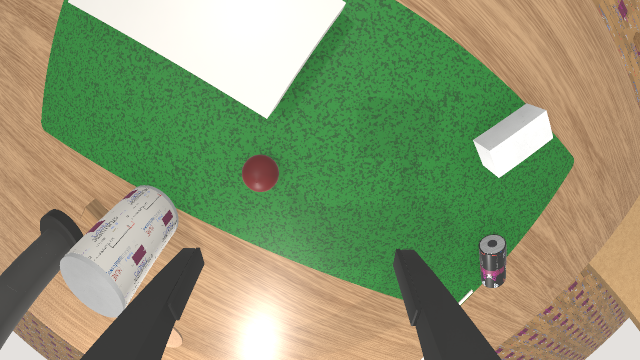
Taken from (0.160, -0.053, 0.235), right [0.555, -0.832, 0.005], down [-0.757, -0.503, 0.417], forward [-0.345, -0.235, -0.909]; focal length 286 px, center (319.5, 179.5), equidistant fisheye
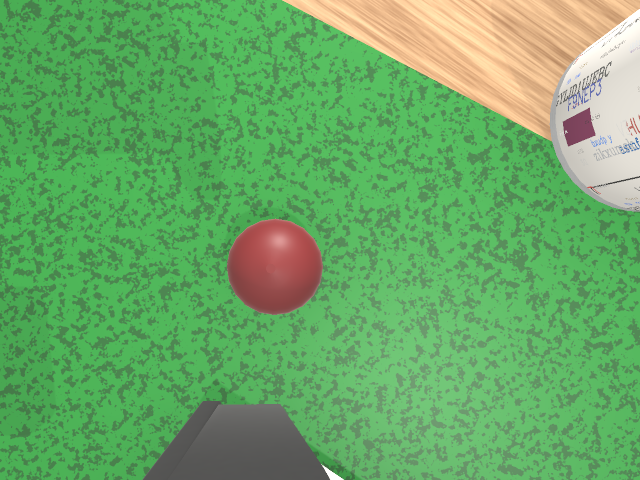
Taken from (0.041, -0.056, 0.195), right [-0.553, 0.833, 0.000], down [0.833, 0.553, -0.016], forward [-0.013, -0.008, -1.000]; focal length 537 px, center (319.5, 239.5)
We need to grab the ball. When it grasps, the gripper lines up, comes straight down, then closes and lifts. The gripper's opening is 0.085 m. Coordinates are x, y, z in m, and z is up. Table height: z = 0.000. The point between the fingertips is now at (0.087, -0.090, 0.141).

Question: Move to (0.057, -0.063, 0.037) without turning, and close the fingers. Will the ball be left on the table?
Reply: Yes

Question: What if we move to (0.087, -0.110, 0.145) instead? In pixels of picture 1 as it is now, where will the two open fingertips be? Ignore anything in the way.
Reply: (240, 282) and (427, 279)

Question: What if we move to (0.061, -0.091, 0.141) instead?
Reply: (188, 287) and (358, 294)

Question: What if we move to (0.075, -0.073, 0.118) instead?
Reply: (181, 227) and (342, 230)
